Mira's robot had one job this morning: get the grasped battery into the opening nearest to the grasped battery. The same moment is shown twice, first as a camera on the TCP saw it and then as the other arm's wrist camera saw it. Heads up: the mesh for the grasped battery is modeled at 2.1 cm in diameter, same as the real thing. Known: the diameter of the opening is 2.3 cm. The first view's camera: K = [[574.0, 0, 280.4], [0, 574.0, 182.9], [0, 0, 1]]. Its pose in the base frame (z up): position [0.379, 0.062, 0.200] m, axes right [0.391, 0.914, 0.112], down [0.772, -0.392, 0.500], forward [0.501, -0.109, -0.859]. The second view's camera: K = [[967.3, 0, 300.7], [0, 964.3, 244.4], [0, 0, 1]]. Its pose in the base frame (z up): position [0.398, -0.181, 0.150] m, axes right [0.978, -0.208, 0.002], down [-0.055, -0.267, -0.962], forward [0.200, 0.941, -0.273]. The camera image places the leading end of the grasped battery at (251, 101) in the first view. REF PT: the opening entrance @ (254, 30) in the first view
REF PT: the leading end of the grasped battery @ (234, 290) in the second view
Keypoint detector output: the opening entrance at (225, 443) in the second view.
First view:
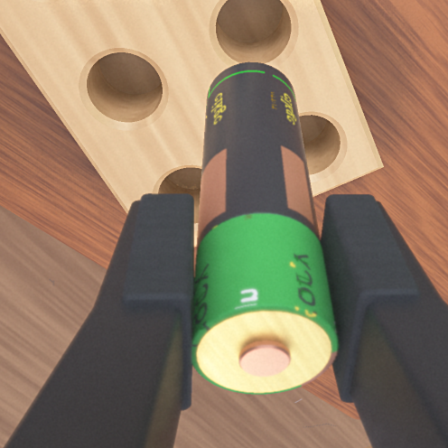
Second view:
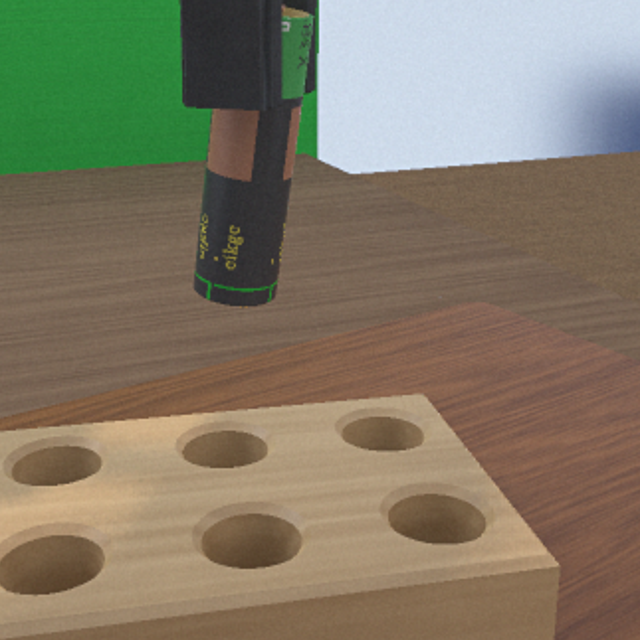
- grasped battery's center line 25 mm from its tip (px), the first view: (254, 164)
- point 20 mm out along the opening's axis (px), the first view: (259, 50)
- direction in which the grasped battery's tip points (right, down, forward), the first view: [-0.07, -0.62, 0.78]
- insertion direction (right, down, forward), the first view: [-0.11, -0.50, 0.86]
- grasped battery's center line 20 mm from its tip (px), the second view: (243, 215)
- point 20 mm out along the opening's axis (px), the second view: (223, 375)
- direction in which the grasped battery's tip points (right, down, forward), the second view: [-0.13, 0.93, 0.34]
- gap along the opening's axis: 45.2 mm
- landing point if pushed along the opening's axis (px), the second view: (237, 452)
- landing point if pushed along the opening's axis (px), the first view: (241, 45)

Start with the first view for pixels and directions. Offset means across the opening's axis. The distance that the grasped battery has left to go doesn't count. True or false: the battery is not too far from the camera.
False

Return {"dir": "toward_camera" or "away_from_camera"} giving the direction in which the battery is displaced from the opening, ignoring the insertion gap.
{"dir": "away_from_camera"}

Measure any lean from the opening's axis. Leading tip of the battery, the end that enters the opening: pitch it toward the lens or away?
Away

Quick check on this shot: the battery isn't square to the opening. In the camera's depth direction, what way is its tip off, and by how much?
Toward the camera, 8°

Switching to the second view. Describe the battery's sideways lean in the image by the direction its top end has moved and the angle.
Right, 7°
